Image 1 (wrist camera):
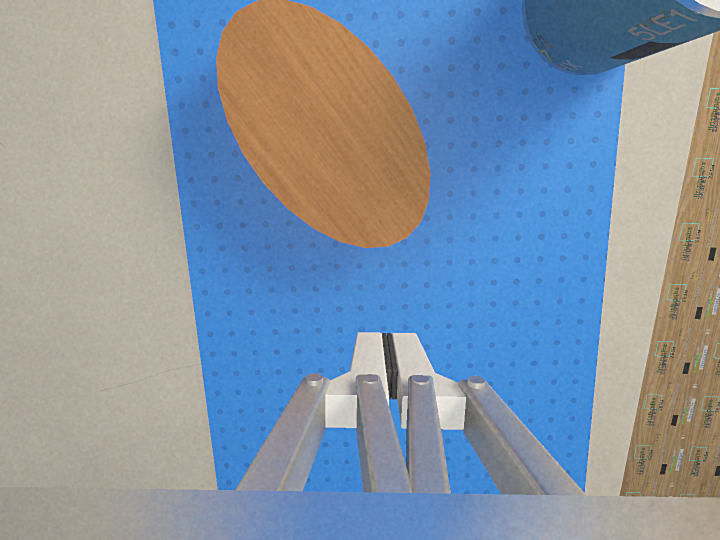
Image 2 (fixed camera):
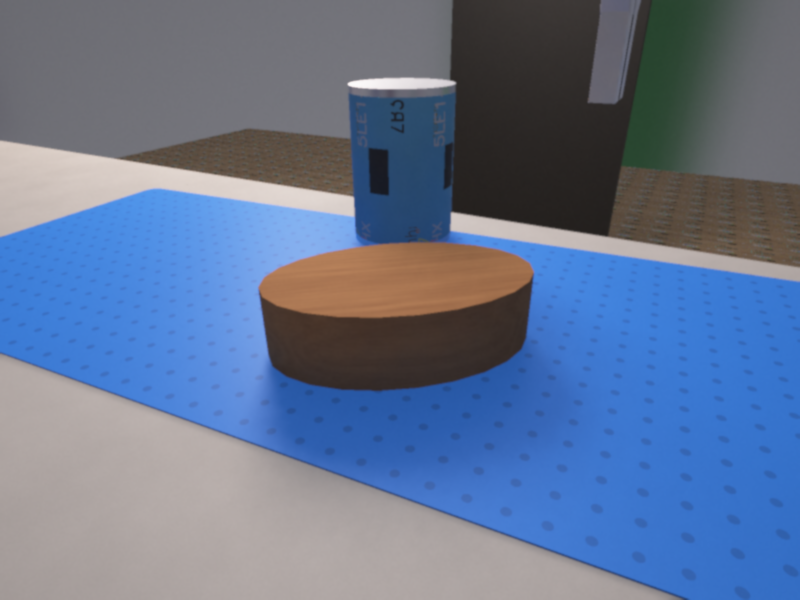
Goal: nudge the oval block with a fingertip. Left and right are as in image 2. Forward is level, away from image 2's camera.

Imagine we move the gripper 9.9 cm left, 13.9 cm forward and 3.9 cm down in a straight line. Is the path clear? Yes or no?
No
